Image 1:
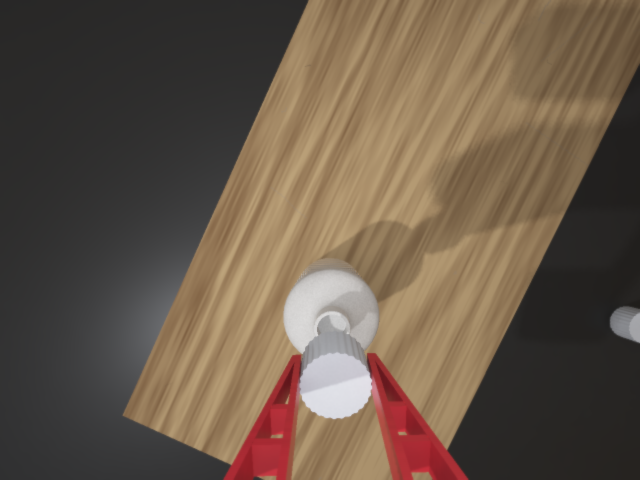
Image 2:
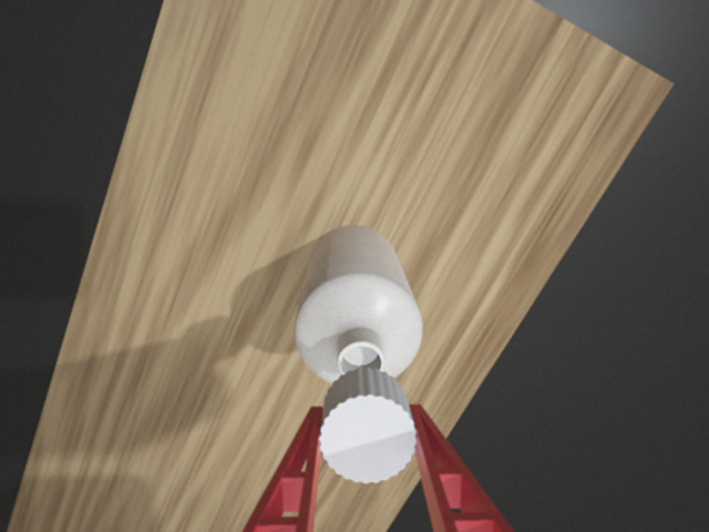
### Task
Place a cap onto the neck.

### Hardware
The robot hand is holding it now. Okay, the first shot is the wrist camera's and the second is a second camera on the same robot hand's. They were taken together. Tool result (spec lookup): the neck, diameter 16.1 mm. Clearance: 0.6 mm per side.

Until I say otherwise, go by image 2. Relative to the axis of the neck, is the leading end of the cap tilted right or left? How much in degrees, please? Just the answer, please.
0 degrees
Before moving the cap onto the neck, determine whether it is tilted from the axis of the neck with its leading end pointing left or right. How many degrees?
0 degrees
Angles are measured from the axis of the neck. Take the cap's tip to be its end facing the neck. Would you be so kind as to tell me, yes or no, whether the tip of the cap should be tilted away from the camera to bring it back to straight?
No
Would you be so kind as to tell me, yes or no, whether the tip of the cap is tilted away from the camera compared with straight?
Yes
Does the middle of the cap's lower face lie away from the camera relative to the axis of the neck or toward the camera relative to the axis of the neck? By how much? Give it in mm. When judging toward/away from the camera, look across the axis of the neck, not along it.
3.2 mm toward
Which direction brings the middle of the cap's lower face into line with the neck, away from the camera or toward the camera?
Away
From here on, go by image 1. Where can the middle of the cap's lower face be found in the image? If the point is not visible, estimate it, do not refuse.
(333, 360)
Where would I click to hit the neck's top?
(332, 329)
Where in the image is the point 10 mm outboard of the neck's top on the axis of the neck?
(332, 336)
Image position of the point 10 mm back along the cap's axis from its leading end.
(334, 376)
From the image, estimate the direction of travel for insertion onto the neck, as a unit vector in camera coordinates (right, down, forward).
[0.00, -0.04, 1.00]
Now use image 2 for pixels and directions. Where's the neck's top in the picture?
(361, 363)
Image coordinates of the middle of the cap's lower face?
(365, 407)
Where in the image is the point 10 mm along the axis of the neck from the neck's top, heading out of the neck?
(362, 381)
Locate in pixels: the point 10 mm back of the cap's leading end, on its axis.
(367, 427)
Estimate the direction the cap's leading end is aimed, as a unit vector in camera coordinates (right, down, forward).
[-0.01, -0.18, 0.98]
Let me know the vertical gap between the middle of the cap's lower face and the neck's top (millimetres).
27.0
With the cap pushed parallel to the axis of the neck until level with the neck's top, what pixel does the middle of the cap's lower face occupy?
(361, 355)
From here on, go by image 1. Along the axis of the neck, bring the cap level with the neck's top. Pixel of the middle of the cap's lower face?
(332, 336)
